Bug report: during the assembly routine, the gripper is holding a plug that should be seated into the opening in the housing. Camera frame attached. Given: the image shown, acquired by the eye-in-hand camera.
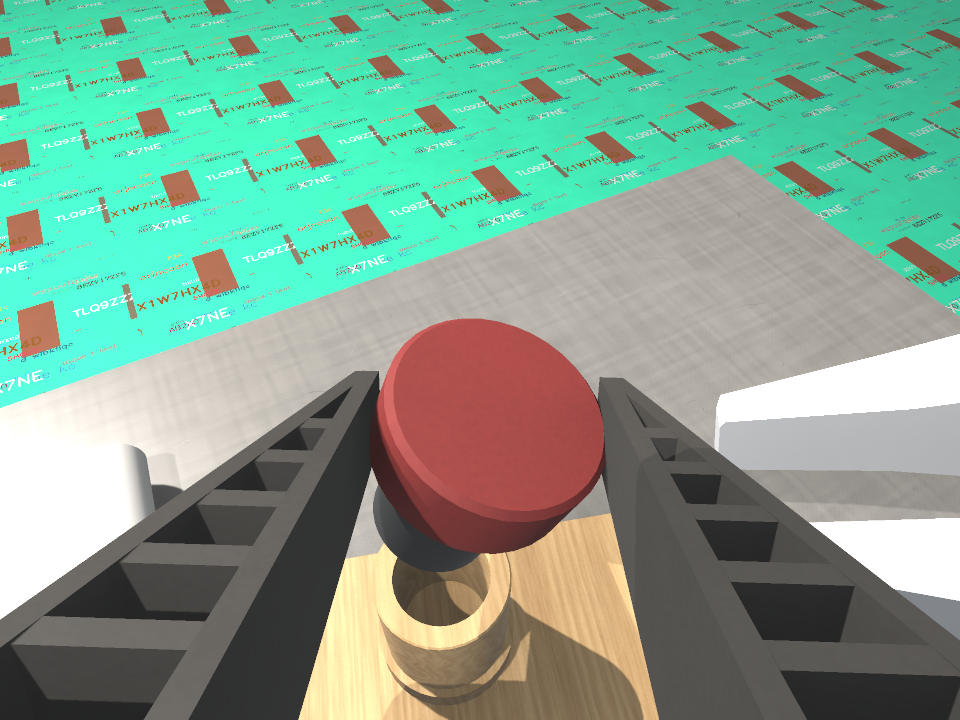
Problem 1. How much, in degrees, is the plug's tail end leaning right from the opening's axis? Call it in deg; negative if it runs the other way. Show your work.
Lower end at [434, 510]
30 mm back along its center line: [491, 422]
If it were straight, that would be at [423, 411]
The difference has a component of 66.4 px right
At about 7.13 px/mm, that's 66.4 / 7.13 = 9.3 mm
Its tail end leans asin(9.3 / 30) = 18° that way, so its lower end points left
Final answer: 18
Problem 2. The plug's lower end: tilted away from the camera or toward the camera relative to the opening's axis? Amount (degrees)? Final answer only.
4° away
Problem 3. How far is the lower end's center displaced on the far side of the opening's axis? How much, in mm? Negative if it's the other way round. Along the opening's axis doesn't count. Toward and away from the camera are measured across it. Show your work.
Lower end at [434, 510], opening at [441, 575]
Gap along the axis ≈ 47.0 mm
Pushed straight in, it lands at [444, 605]
Its miss has a component of 29.9 px toward the camera
Scale that way ≈ 4.22 px/mm
Offset = 29.9 / 4.22 = 7.1 mm
Final answer: -7.1
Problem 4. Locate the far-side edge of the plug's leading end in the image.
[430, 456]
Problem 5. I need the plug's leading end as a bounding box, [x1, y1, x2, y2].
[373, 456, 492, 572]
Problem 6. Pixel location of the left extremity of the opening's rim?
[392, 582]
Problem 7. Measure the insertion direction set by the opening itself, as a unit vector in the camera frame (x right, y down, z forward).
[-0.01, 0.64, 0.76]
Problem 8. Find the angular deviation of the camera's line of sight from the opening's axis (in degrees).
22
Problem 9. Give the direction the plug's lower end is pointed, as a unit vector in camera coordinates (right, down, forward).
[-0.32, 0.59, 0.74]
